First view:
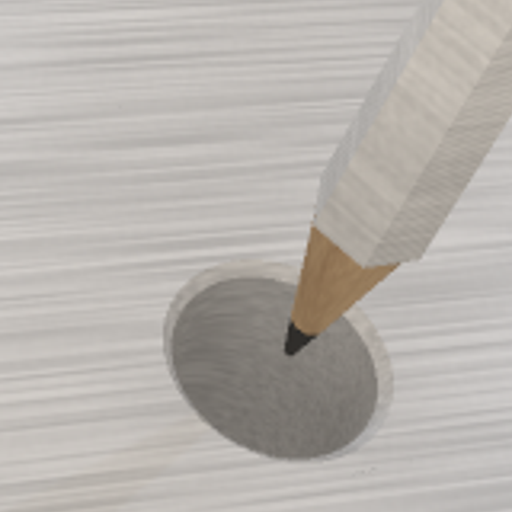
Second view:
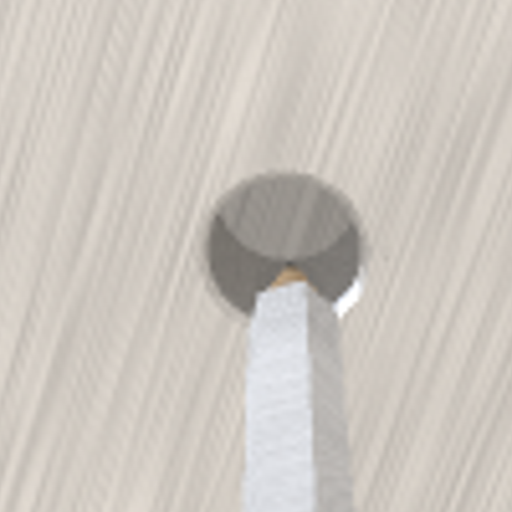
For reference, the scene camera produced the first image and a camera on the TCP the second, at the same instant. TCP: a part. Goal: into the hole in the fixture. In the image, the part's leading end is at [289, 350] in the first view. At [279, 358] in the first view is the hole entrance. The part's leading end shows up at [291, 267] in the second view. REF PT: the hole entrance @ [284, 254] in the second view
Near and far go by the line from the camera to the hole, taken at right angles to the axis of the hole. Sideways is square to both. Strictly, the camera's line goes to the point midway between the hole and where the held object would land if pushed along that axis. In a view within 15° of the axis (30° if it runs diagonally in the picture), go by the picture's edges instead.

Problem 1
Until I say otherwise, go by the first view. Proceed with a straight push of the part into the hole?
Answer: Yes. It's lined up and straight, so slide it straight in.
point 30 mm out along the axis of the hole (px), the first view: [415, 116]
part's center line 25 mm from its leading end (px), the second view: [293, 349]
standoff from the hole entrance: 2.5 mm
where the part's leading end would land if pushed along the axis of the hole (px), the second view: [291, 260]
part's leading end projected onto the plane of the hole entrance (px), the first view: [279, 369]
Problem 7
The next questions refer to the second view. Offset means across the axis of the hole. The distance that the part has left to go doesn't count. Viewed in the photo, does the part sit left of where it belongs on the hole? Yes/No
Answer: No
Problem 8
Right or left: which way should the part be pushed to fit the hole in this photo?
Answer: It should be pushed to the left.
